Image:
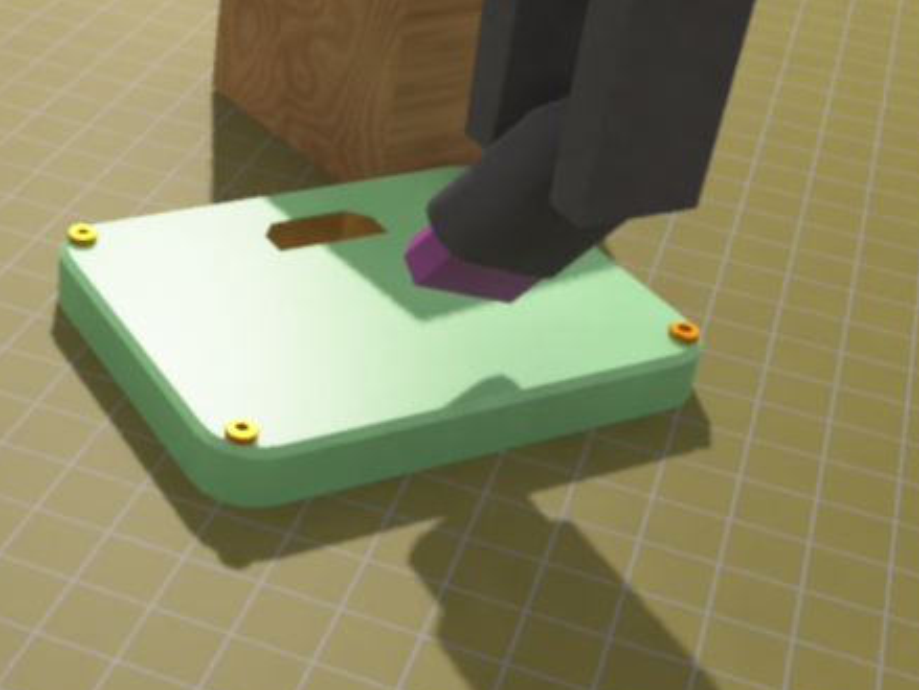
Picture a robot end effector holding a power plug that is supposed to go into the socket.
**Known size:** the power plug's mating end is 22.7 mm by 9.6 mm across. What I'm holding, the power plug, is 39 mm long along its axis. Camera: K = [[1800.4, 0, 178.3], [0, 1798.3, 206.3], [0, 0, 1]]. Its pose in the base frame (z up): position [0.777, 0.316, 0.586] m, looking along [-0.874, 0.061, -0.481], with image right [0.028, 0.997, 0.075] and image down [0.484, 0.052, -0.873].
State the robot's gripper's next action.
Tilt the power plug's top 33° left and 11° away from the camera, pivoting on its lower end. Move the power plug 23 mm left and 33 mm away from the camera. Then slide it straight in.
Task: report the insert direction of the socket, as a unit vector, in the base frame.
[0.00, 0.00, -1.00]
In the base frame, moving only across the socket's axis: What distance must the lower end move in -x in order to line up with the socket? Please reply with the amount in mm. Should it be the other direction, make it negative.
37
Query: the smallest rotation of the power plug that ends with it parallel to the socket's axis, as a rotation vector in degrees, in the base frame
[31, -16, 0]
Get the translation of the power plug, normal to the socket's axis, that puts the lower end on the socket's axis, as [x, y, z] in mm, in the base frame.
[-37.0, -16.4, 0.0]
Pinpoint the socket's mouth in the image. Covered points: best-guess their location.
(321, 229)
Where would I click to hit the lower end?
(453, 271)
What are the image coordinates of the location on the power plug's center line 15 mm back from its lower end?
(516, 219)
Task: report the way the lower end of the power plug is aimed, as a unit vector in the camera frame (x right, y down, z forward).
[-0.57, 0.56, 0.59]
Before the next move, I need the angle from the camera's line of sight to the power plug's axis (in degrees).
59
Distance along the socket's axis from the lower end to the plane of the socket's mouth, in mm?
14 mm
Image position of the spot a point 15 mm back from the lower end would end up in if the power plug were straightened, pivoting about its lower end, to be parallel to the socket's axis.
(467, 190)
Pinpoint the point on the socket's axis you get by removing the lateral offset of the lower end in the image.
(330, 161)
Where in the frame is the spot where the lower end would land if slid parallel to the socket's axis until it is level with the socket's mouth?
(440, 343)
